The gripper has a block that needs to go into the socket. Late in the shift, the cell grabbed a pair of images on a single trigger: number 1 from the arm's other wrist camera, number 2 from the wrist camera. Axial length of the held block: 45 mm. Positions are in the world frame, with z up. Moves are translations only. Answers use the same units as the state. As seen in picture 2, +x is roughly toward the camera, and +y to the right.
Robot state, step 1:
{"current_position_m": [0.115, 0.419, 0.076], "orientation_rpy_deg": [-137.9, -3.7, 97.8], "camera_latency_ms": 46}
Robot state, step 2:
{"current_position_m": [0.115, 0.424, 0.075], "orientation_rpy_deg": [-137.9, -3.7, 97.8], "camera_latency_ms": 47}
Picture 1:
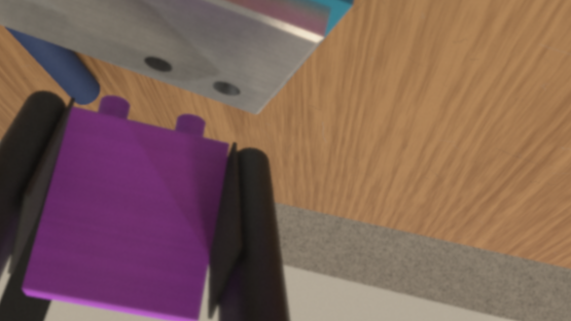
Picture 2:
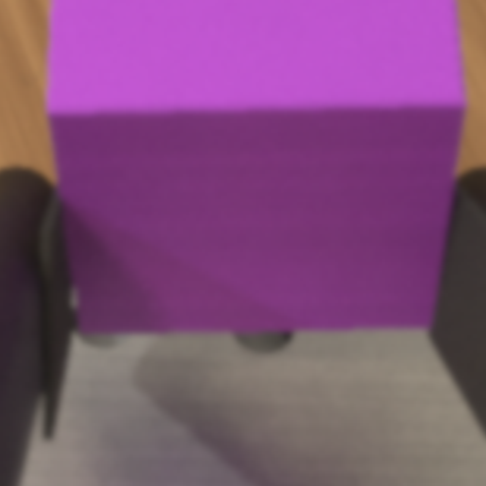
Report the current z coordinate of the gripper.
0.075 m

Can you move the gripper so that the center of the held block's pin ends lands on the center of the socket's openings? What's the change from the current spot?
[-0.004, -0.007, -0.013]
